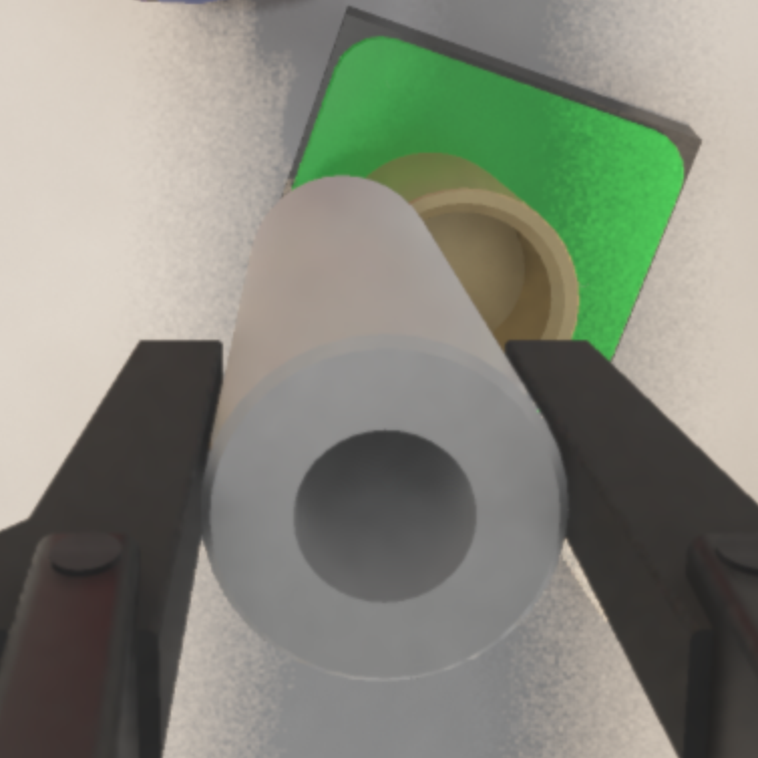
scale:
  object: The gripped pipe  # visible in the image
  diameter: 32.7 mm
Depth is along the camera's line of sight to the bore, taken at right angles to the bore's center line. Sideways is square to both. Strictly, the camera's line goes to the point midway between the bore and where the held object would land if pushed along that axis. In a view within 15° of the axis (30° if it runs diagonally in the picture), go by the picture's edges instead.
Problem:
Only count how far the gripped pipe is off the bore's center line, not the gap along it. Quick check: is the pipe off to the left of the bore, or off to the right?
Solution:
It's off to the left.

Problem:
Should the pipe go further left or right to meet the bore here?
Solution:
right

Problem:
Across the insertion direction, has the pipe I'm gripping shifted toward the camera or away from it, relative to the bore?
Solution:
It has shifted toward the camera.
